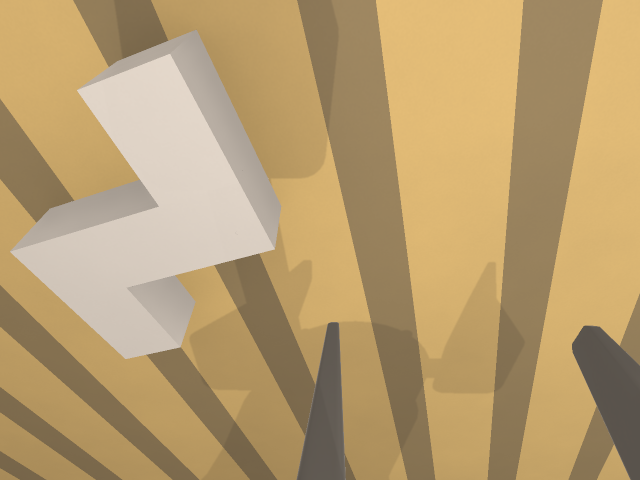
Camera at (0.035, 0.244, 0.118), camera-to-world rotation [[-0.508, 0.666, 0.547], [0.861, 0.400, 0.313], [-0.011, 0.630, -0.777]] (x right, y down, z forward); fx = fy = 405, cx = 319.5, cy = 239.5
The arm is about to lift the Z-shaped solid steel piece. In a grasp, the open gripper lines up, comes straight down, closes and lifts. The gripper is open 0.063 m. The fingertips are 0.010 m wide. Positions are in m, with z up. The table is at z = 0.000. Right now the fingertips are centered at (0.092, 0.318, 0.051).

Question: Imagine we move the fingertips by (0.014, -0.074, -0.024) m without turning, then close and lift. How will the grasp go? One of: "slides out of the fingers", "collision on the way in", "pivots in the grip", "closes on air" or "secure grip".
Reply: closes on air

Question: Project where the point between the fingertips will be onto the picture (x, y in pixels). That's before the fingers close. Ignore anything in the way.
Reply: (193, 200)

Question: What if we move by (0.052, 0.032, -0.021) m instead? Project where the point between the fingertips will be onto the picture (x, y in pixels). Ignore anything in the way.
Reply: (413, 388)

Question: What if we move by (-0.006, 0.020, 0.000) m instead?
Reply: (530, 345)

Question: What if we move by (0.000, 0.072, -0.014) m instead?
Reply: (604, 368)

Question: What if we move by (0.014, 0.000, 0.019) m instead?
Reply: (438, 424)

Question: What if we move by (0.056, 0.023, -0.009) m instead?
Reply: (394, 415)

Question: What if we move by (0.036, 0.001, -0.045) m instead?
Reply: (368, 292)
